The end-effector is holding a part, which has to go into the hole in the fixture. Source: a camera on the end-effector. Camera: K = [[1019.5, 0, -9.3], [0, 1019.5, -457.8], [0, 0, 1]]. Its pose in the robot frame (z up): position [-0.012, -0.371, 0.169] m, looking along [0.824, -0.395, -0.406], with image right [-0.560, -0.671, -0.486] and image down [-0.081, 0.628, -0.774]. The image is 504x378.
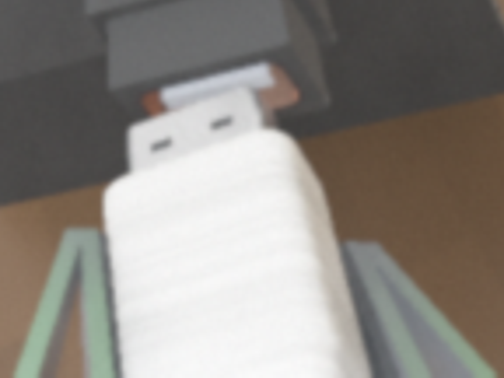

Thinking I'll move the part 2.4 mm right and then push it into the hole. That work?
Not yet. Swing the part's rear end 2° left and 11° away from the camera, pivoting on its leading end. Then make that move, and slide it straight in.
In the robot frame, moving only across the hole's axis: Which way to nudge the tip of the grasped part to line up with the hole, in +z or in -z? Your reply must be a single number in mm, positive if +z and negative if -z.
-0.7
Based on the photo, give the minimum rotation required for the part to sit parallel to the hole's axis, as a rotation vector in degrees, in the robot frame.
[-7, -7, -6]
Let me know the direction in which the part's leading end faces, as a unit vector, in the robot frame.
[0.77, -0.62, -0.16]
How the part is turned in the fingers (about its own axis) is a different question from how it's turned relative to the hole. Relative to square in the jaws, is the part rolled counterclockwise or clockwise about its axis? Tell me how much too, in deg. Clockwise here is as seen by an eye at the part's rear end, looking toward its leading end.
Counterclockwise, 30°
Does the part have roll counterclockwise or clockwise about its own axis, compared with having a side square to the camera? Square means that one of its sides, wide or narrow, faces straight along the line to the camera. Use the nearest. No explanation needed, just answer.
Counterclockwise
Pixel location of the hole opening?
x=219, y=98
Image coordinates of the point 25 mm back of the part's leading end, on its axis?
x=238, y=363
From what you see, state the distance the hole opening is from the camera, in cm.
13.9 cm
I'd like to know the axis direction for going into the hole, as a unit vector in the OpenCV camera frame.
[0.07, -0.50, 0.86]
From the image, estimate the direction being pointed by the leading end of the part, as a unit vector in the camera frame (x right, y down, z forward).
[0.06, -0.33, 0.94]
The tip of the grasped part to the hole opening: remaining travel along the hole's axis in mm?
3.3 mm
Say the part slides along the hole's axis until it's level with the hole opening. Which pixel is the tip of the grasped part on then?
x=198, y=99
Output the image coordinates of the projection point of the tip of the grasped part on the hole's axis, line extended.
x=222, y=126
